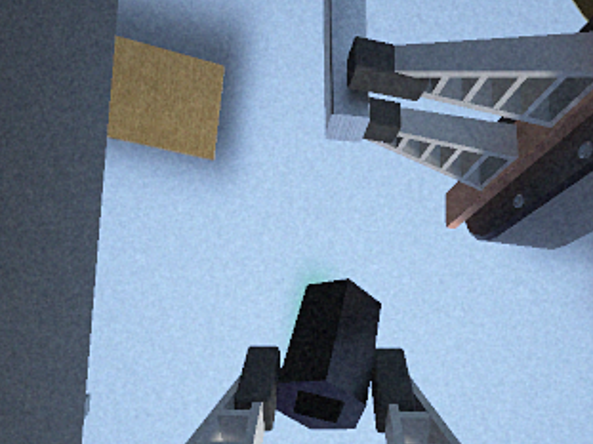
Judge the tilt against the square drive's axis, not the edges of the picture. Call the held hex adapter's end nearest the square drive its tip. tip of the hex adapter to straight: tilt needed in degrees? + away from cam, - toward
-29°

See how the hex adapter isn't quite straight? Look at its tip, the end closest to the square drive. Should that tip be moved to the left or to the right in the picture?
Left

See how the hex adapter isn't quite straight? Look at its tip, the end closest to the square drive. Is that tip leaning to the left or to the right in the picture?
Right

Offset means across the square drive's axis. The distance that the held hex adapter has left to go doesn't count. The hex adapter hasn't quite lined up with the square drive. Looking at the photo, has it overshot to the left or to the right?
It has overshot to the left.

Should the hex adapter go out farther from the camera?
No

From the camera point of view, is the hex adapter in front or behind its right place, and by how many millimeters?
Behind, 9.6 mm
